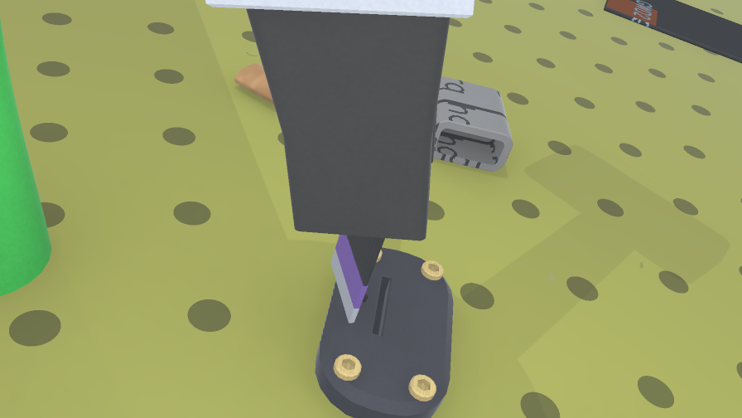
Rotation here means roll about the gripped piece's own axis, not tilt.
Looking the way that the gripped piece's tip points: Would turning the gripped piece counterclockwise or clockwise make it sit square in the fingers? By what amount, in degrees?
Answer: Clockwise, 23.7°

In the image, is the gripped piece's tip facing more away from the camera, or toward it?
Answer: Away

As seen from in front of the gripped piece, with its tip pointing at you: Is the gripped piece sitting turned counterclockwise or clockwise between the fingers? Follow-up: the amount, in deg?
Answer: Clockwise, 23.7°
